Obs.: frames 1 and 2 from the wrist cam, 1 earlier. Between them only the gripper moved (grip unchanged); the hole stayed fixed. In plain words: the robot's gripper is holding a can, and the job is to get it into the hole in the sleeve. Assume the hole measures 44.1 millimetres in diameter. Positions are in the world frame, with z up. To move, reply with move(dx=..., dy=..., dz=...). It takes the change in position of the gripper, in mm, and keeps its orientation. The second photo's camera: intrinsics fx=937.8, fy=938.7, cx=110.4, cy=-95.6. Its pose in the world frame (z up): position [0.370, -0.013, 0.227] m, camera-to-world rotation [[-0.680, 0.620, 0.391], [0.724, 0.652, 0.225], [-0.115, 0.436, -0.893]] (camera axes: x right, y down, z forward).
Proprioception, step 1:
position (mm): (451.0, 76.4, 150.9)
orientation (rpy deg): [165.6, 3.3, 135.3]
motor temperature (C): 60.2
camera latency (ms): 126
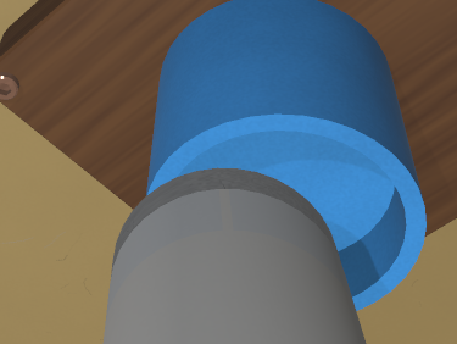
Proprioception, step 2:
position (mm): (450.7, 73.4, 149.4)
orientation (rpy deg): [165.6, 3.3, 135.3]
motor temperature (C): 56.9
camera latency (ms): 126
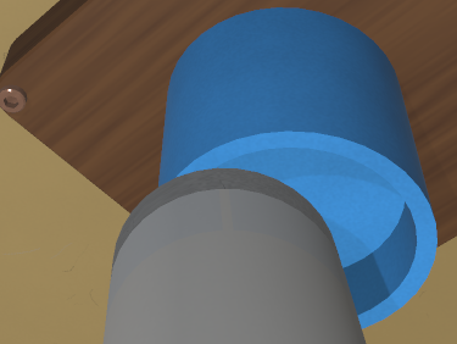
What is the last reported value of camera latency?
126 ms
